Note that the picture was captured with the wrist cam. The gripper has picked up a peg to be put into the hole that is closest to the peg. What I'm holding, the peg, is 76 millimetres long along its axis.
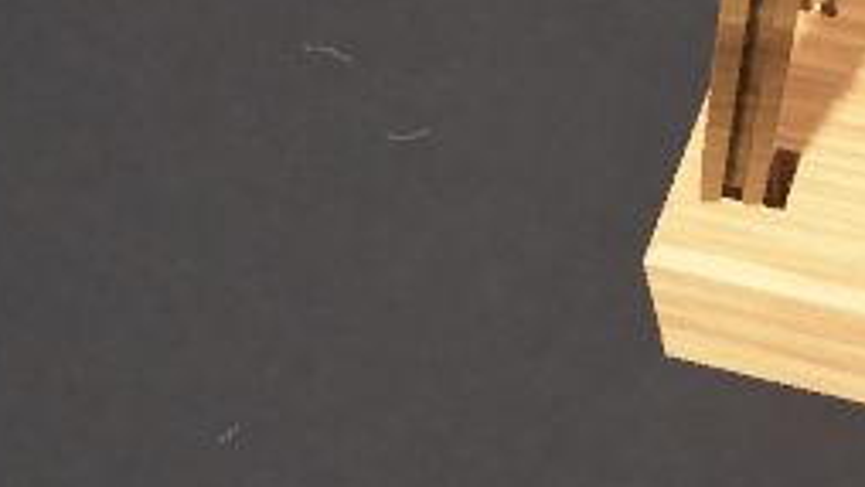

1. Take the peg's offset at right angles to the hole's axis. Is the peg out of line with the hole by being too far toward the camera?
Yes
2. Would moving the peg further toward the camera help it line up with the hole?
No
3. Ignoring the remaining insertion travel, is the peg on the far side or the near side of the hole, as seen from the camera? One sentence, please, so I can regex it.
It is on the near side.
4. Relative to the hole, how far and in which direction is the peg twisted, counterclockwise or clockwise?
It's twisted 15° counterclockwise.
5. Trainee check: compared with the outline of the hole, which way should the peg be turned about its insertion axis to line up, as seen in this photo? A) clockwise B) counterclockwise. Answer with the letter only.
A
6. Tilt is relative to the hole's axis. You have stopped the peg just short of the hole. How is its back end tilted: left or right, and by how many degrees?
Right, 9°
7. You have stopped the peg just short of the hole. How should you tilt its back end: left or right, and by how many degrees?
Left, 9°
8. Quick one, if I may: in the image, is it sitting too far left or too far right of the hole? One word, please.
left
